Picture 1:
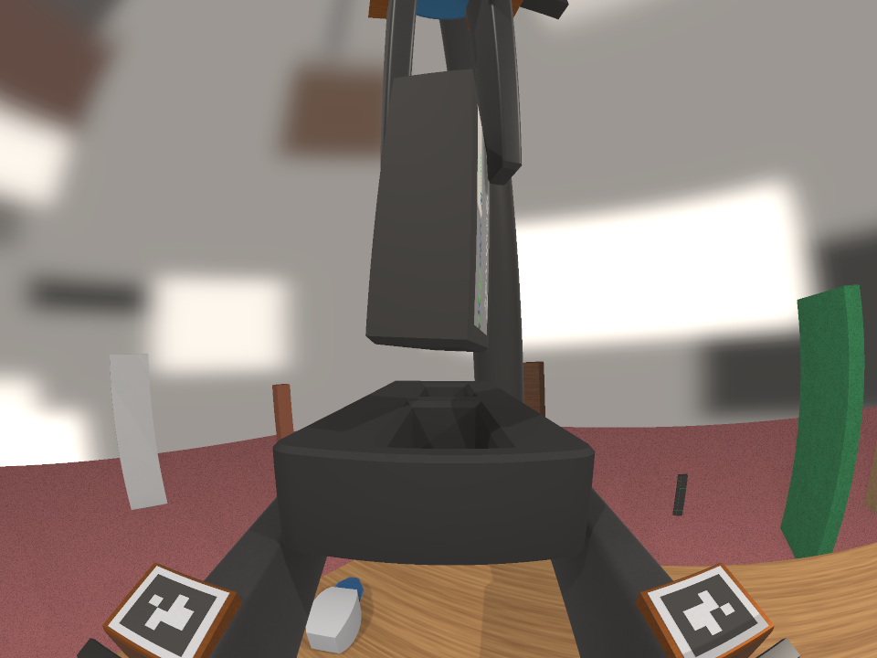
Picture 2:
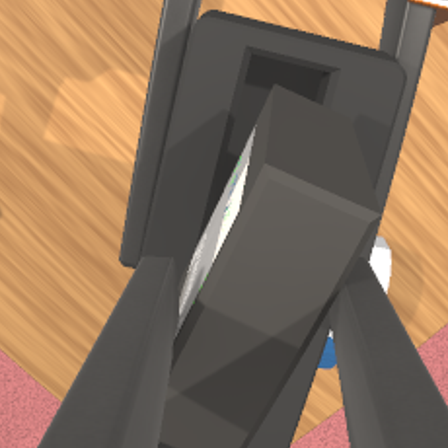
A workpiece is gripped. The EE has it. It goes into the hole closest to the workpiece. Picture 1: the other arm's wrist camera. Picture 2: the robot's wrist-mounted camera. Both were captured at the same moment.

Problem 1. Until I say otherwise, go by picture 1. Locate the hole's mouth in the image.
(443, 417)

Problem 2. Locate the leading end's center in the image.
(443, 349)

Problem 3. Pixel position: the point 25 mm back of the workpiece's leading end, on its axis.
(447, 254)

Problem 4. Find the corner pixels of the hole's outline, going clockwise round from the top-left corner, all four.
(412, 401), (475, 401), (502, 445), (381, 444)

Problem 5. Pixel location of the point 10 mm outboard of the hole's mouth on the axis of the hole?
(443, 377)

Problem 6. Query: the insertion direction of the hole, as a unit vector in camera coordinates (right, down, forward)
[-0.01, 1.00, -0.07]

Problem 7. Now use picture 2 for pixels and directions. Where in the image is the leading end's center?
(262, 200)

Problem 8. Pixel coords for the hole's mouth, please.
(264, 168)

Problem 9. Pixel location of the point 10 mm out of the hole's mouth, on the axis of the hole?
(264, 180)

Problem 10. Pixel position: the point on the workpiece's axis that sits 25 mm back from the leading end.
(258, 241)

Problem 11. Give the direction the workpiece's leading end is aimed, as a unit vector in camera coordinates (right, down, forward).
[0.05, -0.13, 0.99]

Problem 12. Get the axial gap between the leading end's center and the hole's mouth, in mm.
16.9

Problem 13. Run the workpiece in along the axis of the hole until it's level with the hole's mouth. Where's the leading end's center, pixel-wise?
(262, 178)

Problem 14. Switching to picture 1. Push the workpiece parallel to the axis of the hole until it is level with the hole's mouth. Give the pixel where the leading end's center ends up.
(442, 415)

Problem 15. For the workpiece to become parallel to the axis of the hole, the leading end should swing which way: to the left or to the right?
Right

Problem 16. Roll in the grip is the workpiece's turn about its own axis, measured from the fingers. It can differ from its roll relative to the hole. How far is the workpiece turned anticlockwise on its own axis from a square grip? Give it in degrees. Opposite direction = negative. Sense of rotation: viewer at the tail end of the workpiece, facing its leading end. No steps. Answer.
-24.6

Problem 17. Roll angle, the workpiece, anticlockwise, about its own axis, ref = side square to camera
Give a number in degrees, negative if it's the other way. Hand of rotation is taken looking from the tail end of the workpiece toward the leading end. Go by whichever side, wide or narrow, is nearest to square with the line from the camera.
-11.3

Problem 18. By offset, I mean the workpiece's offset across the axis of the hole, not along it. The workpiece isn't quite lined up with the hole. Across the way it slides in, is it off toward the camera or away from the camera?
away

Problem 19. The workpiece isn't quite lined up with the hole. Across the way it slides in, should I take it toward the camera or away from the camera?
toward

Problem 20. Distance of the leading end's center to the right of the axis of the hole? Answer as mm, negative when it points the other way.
-0.2

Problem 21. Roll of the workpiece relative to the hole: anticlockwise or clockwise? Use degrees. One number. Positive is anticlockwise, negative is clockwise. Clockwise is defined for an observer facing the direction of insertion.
-10.8

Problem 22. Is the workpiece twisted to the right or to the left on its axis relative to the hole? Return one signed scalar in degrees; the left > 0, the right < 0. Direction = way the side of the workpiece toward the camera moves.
10.8

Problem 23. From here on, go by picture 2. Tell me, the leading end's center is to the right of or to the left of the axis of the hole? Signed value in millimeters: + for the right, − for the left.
-0.5
